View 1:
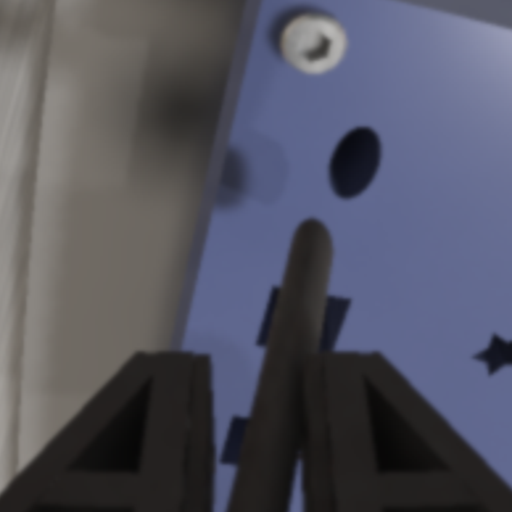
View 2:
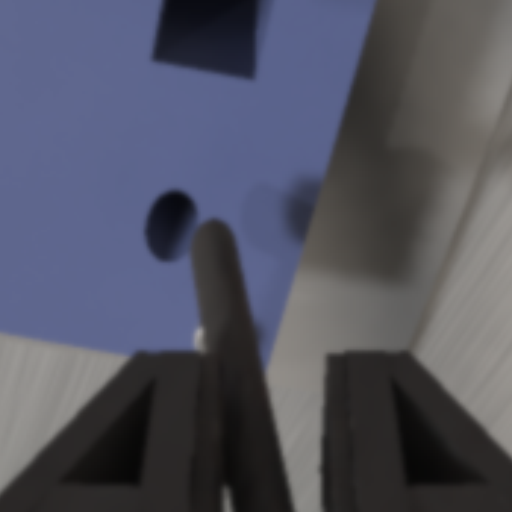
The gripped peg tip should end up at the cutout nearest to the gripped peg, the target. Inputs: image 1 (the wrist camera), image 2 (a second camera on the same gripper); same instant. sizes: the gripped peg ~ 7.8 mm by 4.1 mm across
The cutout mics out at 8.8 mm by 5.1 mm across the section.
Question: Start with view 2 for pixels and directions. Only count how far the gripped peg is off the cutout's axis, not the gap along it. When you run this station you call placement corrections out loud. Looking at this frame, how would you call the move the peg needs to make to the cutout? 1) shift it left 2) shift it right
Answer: 1
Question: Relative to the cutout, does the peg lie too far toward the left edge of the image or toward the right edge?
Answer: It lies too far toward the right edge.
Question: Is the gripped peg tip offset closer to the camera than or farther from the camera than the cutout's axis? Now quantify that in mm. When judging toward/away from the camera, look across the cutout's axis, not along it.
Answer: Closer, 5 mm
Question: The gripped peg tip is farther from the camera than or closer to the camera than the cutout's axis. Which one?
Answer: Closer
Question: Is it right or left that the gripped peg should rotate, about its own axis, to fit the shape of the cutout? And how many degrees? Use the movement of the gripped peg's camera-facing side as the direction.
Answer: Right, 12°
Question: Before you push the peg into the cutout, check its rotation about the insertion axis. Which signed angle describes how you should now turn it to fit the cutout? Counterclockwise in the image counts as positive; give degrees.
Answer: -12°
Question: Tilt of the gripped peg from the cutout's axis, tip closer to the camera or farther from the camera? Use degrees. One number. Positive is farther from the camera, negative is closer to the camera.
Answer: -1
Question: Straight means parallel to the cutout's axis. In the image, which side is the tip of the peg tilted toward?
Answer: Left
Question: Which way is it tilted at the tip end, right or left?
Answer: left
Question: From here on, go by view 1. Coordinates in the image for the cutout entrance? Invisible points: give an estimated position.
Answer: [354, 163]
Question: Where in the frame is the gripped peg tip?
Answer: [312, 250]
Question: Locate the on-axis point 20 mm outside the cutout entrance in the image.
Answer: [376, 285]
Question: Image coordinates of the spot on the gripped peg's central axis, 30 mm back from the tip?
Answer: [262, 490]
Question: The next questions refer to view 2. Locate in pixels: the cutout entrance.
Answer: [171, 227]
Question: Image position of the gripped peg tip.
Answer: [213, 251]
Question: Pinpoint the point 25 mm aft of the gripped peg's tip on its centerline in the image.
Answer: [256, 480]
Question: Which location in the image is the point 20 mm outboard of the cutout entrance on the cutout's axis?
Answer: [151, 371]
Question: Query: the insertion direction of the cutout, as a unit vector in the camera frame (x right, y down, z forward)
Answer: [0.00, -0.58, 0.82]
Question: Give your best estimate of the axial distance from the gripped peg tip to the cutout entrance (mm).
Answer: 9 mm
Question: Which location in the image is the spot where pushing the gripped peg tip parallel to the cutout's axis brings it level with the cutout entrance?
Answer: [218, 191]
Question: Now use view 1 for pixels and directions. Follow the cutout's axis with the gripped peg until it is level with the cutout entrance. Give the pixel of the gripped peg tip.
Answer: [307, 197]
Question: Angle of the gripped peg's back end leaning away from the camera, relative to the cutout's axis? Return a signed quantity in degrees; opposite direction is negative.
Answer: -4
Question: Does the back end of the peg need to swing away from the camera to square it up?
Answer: Yes
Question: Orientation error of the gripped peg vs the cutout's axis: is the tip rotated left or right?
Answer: Right
